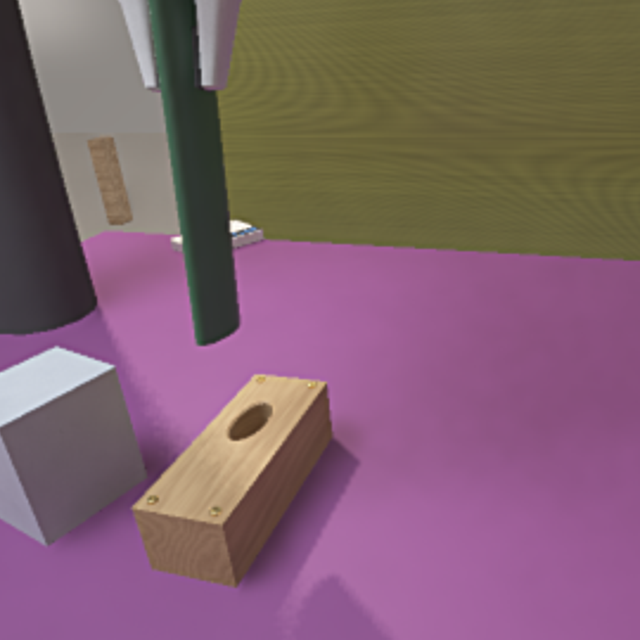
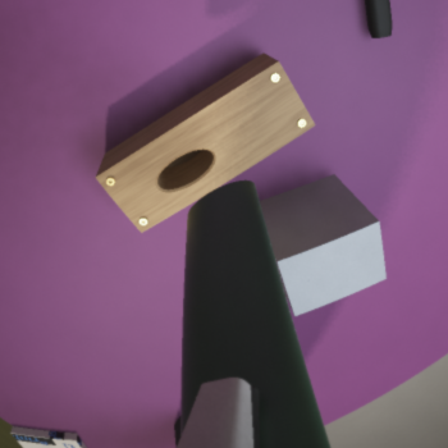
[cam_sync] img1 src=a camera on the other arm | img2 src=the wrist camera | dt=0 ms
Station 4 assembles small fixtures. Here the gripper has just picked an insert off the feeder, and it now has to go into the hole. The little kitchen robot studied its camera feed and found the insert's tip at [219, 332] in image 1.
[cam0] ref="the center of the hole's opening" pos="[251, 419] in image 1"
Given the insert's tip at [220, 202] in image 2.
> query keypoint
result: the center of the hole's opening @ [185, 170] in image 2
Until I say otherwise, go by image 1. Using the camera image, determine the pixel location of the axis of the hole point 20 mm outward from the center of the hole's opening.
[243, 380]
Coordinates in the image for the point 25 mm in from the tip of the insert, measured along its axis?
[211, 268]
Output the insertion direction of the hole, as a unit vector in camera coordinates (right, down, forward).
[0.07, 0.85, 0.52]
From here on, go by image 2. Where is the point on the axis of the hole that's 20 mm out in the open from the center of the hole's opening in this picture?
[187, 189]
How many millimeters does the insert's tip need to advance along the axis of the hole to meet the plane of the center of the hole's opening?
49.1 mm
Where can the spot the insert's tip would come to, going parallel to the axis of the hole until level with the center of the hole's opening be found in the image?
[208, 152]
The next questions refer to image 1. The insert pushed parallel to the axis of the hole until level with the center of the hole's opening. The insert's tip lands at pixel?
[239, 437]
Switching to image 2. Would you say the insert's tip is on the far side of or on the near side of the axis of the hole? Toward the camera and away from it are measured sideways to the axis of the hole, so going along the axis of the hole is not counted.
near side
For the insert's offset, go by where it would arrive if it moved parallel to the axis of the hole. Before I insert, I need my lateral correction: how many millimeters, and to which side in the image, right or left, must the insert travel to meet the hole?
12.2 mm, left
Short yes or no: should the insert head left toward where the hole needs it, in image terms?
Yes
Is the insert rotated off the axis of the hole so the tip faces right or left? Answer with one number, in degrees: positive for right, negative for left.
4.9
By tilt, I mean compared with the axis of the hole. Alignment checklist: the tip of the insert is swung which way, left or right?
right
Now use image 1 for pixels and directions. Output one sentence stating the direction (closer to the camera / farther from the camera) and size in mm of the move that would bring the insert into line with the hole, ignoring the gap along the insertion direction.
Move it 12.8 mm farther from the camera.
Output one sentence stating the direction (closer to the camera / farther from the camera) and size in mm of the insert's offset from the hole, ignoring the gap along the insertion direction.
The insert is 12.8 mm closer to the camera.
